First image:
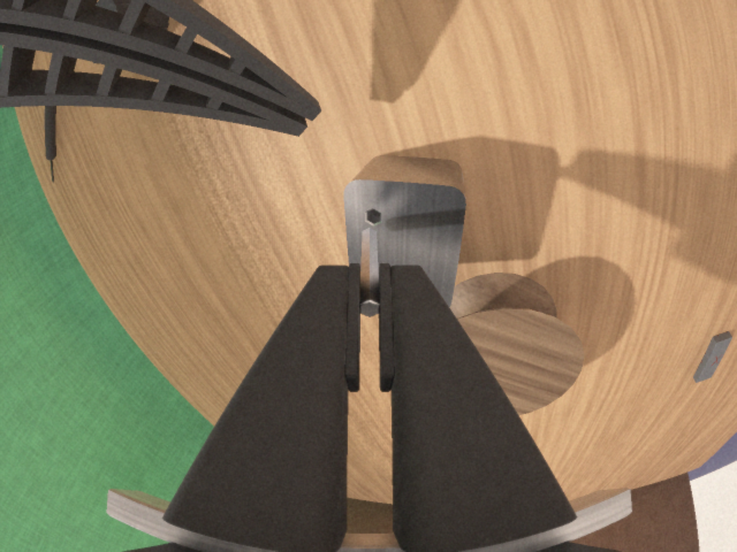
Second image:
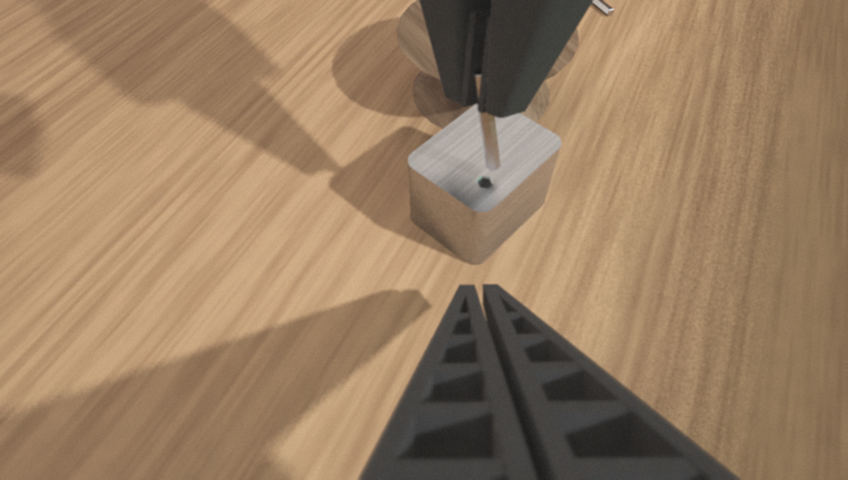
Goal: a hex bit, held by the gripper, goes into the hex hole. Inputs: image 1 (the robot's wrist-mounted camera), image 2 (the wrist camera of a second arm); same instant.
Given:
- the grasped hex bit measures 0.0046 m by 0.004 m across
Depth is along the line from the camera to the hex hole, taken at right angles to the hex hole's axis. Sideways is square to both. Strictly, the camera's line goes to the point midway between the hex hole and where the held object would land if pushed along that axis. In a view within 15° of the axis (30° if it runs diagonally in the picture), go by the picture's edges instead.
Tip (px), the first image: x=369, y=234
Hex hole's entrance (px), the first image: x=373, y=217
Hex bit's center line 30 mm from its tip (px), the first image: x=369, y=300
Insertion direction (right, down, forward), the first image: [0.24, -0.57, 0.79]
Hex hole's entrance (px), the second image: x=484, y=182
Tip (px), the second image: x=493, y=166
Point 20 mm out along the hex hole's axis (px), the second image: x=491, y=135
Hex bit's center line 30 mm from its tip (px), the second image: x=482, y=81
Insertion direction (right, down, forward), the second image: [0.01, 0.58, 0.82]
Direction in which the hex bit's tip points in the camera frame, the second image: [0.20, 0.68, 0.71]
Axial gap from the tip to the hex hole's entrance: 4.5 mm
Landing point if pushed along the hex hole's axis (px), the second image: x=492, y=176
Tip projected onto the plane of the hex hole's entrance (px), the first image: x=372, y=227
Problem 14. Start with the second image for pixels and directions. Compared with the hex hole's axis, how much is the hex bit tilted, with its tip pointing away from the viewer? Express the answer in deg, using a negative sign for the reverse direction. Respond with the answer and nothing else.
-6
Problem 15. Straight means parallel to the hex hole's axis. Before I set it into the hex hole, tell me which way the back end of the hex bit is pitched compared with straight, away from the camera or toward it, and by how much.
Away from the camera by 6°
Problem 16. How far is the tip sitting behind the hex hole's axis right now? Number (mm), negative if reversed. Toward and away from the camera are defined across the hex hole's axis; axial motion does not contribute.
2.7
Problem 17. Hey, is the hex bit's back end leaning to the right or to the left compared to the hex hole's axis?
Left
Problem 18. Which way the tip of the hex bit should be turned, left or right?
It should be turned to the left.
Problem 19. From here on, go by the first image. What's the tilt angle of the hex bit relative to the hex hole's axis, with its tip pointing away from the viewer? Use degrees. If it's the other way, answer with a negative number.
8
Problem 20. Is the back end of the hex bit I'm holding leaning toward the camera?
Yes.
